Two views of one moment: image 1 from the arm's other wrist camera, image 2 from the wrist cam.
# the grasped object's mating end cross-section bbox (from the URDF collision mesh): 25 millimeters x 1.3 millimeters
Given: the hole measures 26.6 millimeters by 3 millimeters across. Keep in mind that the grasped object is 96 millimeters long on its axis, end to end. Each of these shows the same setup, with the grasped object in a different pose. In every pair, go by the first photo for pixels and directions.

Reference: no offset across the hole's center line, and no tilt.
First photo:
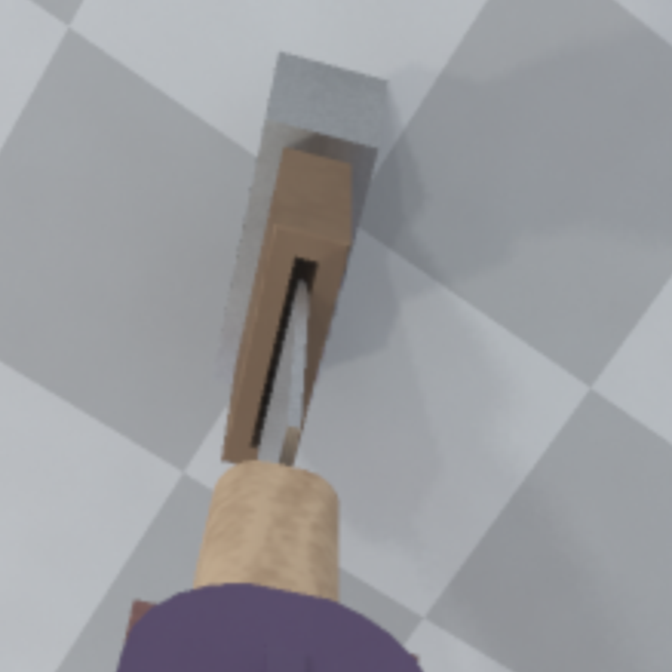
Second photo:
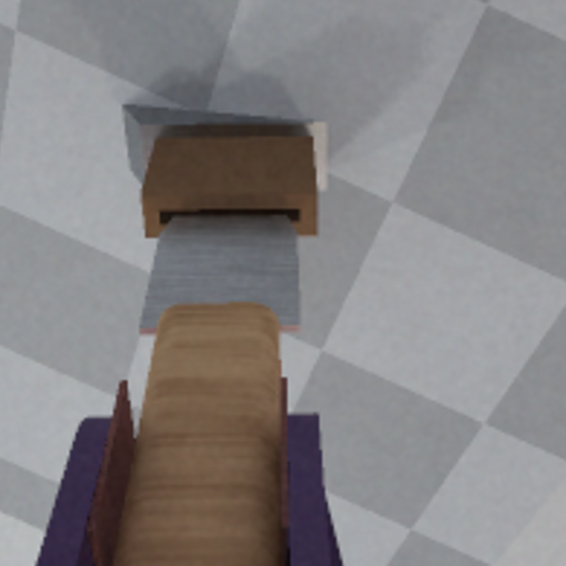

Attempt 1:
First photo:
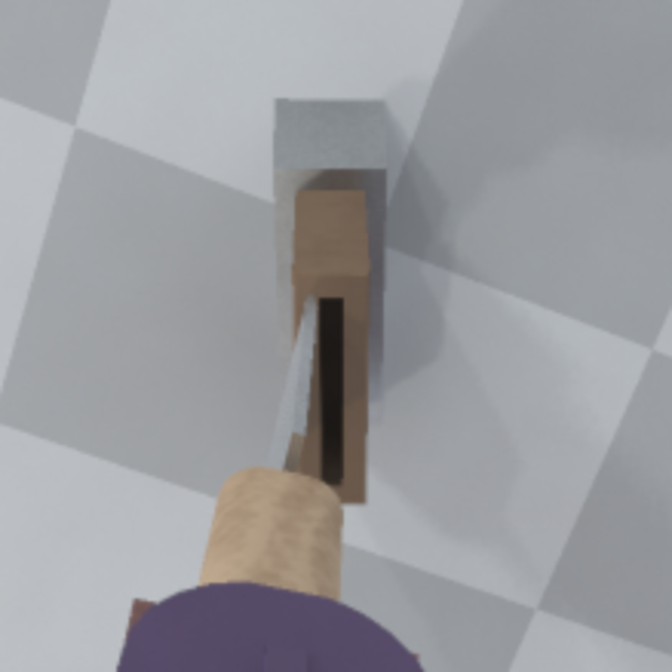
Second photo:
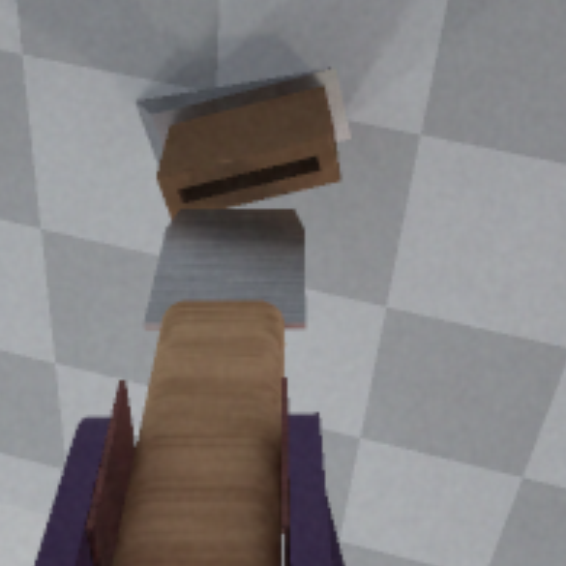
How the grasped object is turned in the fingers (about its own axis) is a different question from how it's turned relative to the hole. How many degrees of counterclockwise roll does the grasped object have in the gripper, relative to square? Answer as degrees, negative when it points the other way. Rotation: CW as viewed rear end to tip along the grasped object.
0
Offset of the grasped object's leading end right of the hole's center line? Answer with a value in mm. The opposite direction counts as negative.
-5
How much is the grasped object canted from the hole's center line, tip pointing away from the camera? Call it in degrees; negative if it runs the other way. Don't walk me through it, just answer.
1
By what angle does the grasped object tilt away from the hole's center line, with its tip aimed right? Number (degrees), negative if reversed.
2
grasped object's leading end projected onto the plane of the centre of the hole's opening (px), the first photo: (291, 369)

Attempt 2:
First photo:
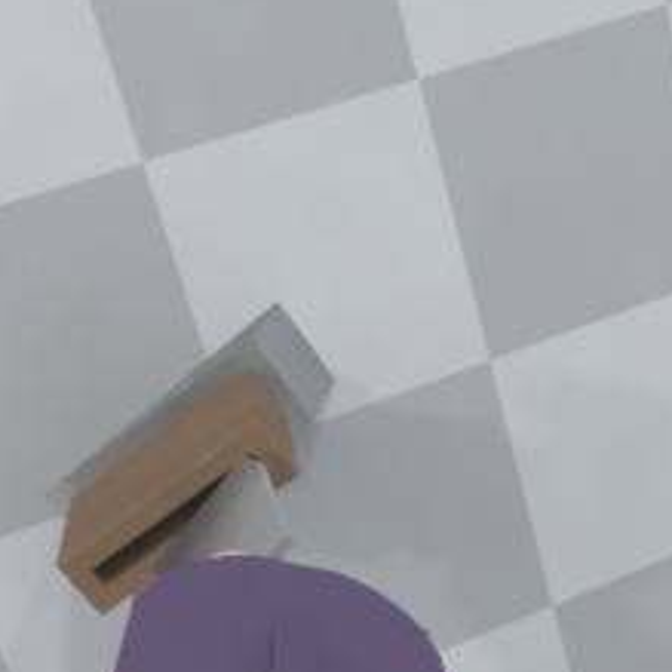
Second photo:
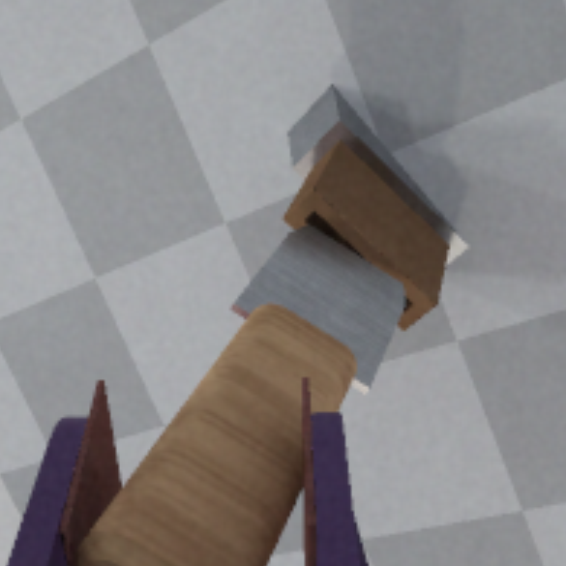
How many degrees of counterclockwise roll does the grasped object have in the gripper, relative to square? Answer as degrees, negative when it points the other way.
-28
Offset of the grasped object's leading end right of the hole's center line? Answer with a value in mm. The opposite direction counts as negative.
2
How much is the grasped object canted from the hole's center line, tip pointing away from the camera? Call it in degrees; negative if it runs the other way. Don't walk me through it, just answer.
3
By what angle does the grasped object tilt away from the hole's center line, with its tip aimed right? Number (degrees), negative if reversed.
-3
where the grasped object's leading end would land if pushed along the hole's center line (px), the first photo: (193, 517)

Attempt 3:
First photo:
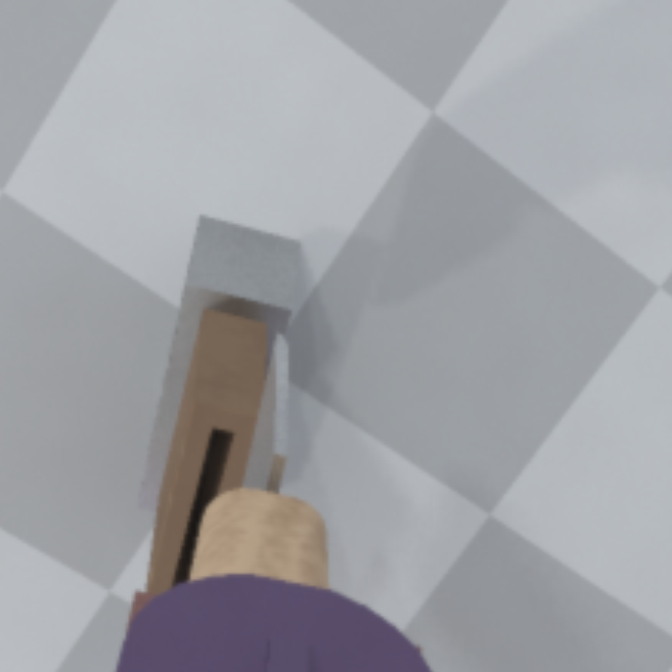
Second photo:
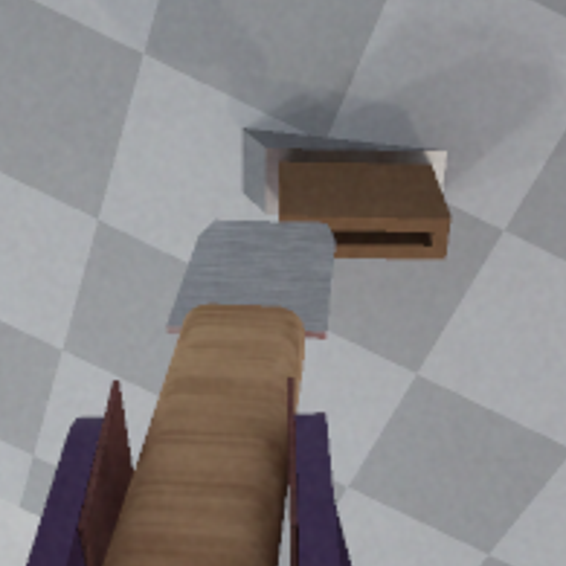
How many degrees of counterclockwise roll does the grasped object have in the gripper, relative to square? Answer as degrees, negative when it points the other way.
0
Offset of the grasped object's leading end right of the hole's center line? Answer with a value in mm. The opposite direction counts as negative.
7
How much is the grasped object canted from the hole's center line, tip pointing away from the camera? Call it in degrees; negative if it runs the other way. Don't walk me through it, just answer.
6
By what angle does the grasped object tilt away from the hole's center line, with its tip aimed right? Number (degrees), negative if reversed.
0
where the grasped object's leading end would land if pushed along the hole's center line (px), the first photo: (261, 404)

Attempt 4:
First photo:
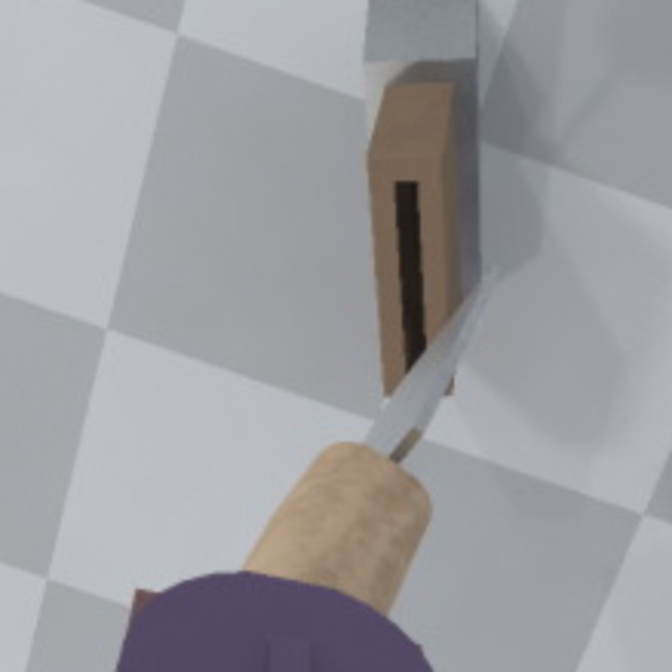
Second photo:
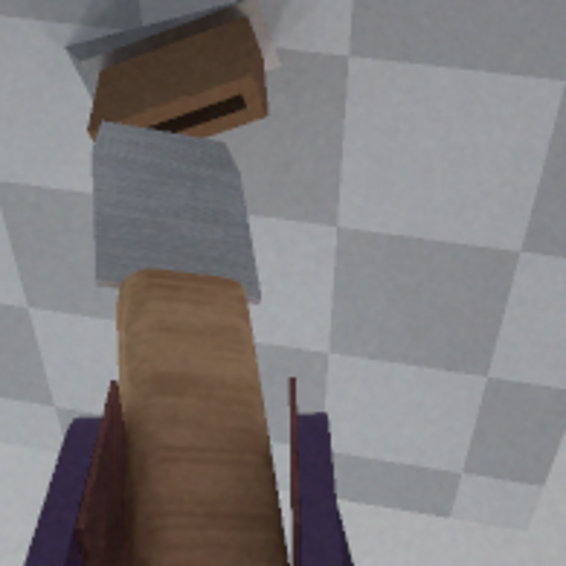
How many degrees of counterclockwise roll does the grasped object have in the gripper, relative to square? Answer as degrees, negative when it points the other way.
-18
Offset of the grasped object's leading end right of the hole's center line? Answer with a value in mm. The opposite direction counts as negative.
5
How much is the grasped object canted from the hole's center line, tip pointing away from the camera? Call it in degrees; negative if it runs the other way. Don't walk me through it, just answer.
-3
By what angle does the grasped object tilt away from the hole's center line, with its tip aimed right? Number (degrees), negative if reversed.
11
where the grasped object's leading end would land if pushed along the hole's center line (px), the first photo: (451, 283)

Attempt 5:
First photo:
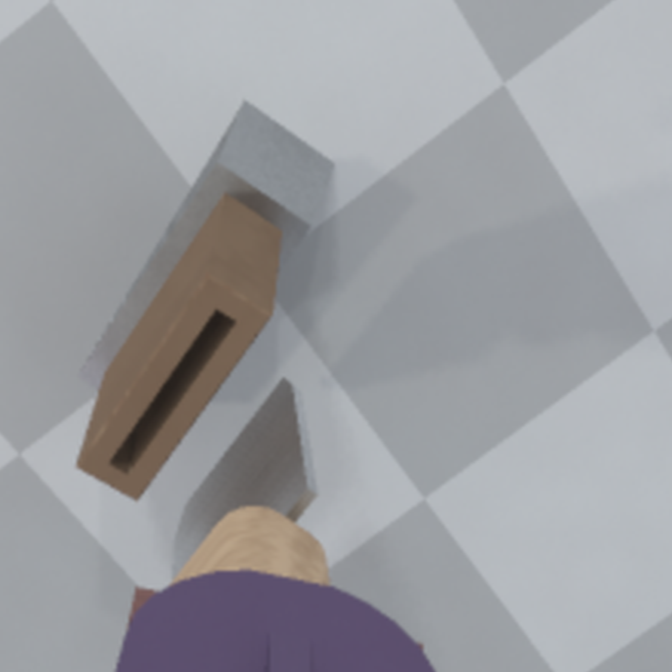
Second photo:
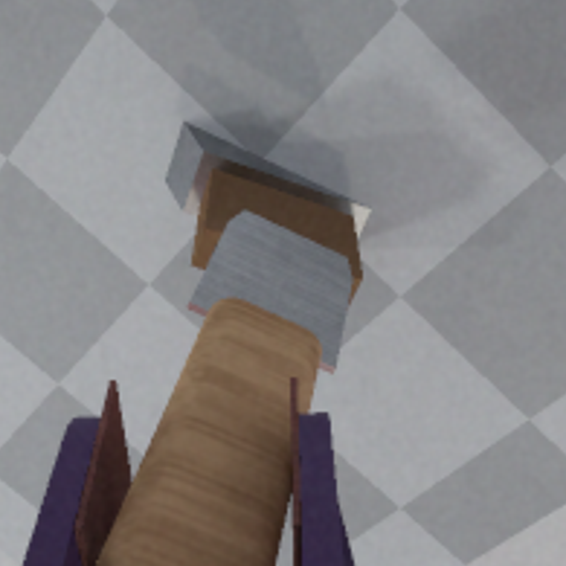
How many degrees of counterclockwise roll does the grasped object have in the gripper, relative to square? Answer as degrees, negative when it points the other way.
-24
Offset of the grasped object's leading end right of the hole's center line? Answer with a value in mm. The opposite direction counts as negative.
9
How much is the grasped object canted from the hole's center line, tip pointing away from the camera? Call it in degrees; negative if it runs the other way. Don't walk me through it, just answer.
9
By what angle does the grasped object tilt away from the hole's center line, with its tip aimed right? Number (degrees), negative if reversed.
-3
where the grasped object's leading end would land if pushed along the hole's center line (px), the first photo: (236, 435)
